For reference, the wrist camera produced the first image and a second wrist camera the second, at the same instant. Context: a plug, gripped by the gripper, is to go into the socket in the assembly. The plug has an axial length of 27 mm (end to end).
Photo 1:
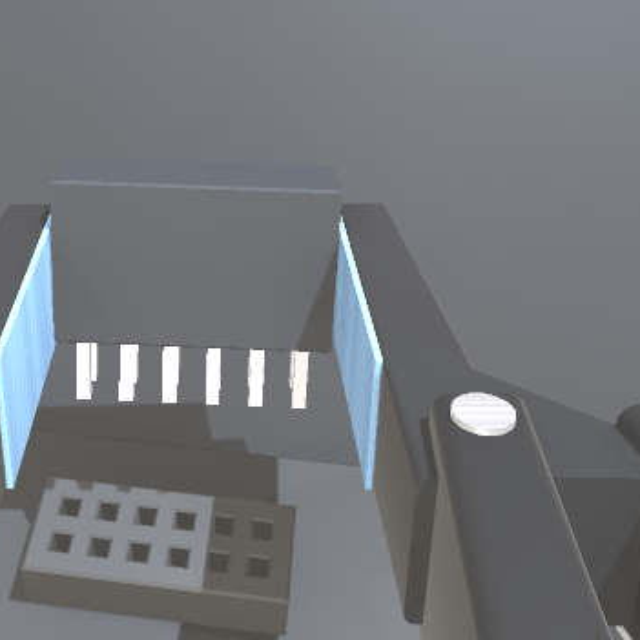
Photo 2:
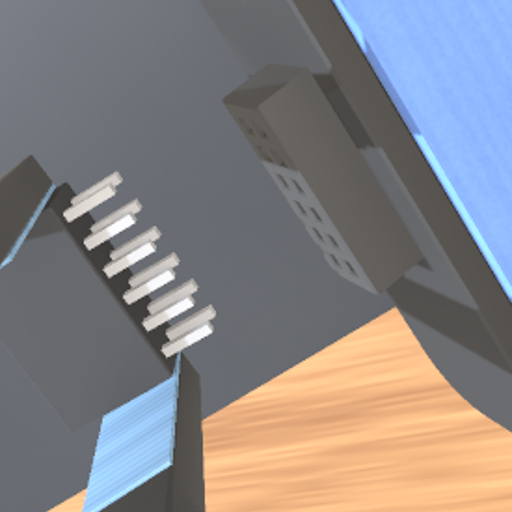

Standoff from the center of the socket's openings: 19 mm
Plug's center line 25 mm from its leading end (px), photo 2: (31, 329)
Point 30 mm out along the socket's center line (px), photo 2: (134, 330)
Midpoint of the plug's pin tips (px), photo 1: (191, 390)
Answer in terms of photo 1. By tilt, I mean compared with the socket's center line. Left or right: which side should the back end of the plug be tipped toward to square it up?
Left
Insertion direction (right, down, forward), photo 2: [0.77, -0.60, 0.20]
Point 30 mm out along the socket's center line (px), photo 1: (150, 393)
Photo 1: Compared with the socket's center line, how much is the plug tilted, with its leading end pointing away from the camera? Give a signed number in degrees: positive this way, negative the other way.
-26
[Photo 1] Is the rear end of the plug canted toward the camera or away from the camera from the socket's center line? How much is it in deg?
Away, 26°
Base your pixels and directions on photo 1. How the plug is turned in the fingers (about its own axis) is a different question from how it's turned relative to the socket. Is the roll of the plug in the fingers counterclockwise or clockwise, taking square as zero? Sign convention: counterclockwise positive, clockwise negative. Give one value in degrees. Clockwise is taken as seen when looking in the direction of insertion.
-1
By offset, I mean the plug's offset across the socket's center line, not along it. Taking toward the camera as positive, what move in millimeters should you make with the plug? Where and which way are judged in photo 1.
8 mm
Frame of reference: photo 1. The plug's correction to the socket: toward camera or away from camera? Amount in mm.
Toward camera, 8 mm.
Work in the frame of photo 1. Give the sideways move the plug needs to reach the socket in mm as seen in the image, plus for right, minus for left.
-5 mm
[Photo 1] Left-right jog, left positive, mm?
5 mm
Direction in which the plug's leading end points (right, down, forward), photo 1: [-0.03, 0.96, 0.29]
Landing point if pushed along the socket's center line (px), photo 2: (263, 172)
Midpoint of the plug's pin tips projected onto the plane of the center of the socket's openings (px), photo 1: (194, 477)
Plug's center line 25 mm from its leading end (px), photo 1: (197, 192)
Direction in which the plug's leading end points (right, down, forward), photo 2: [0.83, -0.50, -0.23]
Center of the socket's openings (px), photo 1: (161, 535)
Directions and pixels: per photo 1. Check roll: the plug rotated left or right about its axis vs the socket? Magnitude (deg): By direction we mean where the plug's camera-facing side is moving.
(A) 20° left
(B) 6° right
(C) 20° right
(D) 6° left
B
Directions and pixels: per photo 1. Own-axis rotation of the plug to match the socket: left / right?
Left
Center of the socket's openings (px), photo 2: (298, 198)
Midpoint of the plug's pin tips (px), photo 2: (164, 251)
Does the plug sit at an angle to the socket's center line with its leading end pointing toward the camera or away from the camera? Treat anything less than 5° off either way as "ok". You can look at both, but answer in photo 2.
Toward
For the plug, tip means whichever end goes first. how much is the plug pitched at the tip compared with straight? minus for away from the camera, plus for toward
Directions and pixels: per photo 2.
+25°
